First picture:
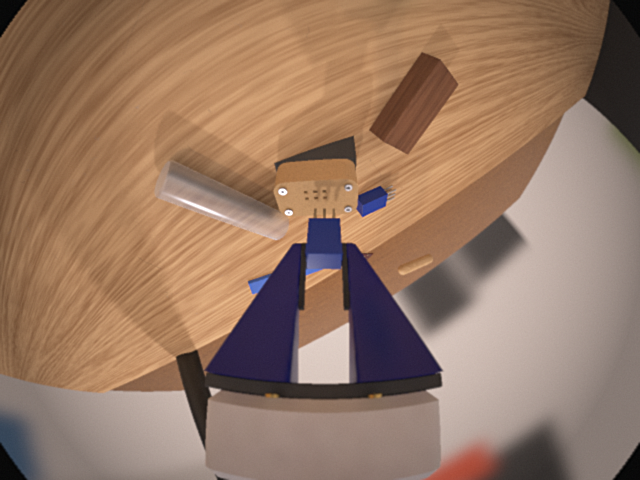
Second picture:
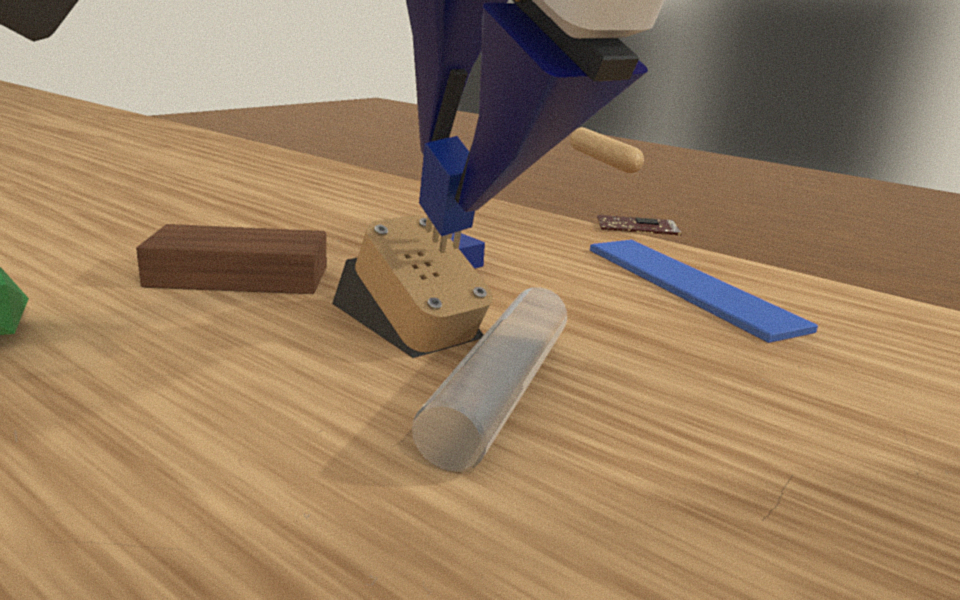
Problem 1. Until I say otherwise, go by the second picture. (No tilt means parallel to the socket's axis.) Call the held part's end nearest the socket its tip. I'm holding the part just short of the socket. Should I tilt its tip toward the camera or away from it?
Toward the camera.
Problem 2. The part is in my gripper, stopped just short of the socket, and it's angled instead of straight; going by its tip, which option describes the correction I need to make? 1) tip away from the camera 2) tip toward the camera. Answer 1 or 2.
2
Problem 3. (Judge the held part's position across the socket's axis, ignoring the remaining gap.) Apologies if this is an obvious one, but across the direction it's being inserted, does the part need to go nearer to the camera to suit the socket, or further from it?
nearer
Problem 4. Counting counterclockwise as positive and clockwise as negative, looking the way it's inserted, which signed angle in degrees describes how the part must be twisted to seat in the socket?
4°
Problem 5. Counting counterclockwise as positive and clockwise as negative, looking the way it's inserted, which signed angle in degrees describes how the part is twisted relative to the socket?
-4°
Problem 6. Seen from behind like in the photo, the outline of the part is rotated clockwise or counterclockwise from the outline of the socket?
clockwise
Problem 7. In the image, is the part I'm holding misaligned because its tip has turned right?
Yes
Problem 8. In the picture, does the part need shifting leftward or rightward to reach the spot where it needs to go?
It needs shifting leftward.
